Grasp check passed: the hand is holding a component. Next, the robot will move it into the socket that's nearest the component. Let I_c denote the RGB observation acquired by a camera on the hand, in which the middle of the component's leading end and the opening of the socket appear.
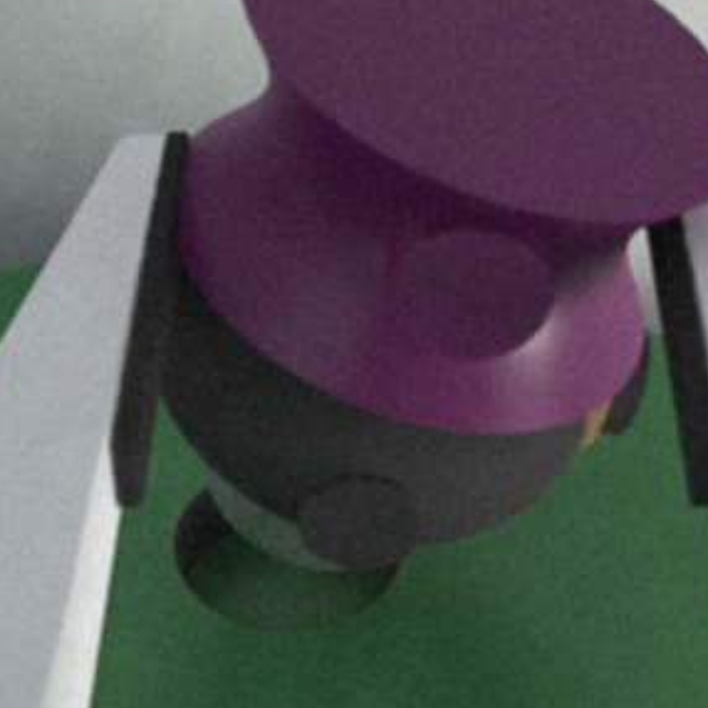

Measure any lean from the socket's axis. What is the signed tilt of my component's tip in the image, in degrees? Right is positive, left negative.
-17°
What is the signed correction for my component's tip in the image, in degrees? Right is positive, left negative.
17°
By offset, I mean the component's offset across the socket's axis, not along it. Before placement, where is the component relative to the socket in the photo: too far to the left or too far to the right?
It's too far to the right.
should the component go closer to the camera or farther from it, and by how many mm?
farther from the camera, 2.1 mm
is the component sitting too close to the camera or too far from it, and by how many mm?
too close to the camera, 2.1 mm
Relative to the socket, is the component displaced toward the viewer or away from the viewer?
Toward the viewer
